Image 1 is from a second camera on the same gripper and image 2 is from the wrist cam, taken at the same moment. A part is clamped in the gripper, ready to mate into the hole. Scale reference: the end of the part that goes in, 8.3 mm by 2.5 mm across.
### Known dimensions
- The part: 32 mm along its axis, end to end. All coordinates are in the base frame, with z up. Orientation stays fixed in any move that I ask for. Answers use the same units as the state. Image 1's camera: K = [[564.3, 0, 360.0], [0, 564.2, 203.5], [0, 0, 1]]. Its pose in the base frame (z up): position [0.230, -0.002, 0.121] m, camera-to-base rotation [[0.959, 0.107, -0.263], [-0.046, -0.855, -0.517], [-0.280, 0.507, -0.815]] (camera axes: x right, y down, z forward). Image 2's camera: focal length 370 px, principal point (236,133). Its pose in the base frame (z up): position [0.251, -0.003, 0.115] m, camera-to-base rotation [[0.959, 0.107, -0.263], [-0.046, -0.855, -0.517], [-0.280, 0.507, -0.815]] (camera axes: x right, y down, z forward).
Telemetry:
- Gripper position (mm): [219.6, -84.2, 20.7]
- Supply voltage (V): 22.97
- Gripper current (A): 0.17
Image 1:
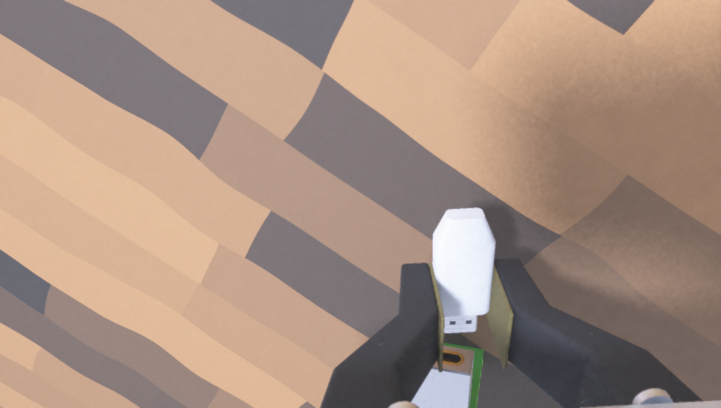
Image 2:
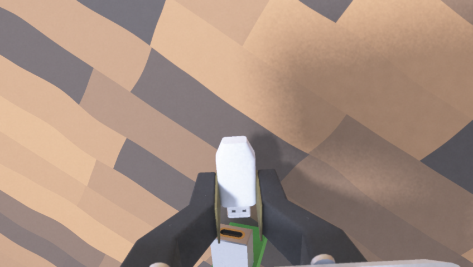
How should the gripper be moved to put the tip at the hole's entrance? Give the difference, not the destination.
[-3.4, -9.4, 0.2]

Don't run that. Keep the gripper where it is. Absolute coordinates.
[219.6, -84.2, 20.7]
